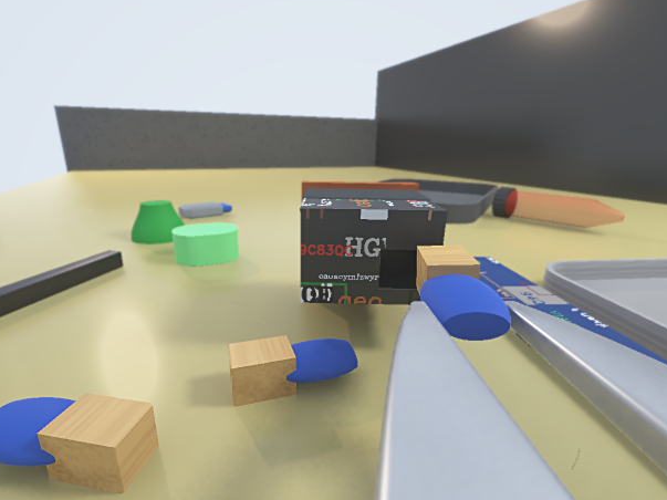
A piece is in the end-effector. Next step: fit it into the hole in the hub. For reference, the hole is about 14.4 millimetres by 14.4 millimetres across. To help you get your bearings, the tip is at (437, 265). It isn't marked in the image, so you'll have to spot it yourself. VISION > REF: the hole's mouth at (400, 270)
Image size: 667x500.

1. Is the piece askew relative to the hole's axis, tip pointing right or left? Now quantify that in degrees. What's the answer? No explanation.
right, 5°
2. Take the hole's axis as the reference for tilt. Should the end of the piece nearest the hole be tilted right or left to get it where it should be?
left
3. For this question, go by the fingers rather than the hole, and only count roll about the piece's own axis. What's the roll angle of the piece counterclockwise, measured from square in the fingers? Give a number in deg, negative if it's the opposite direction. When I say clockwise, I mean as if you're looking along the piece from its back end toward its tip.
4
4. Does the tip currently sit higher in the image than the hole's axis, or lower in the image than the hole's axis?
higher
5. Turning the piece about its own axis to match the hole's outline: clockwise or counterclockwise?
clockwise
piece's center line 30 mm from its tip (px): (463, 306)
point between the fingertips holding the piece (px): (461, 308)
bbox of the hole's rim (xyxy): [378, 250, 423, 289]
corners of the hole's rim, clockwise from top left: (381, 250), (423, 250), (419, 289), (378, 288)
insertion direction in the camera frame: [0.02, -0.30, 0.95]
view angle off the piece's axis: 22°
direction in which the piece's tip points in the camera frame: [0.12, -0.29, 0.95]
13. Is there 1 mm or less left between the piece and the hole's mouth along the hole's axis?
no
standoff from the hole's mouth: 10.1 mm
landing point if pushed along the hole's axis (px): (428, 255)
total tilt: 5°
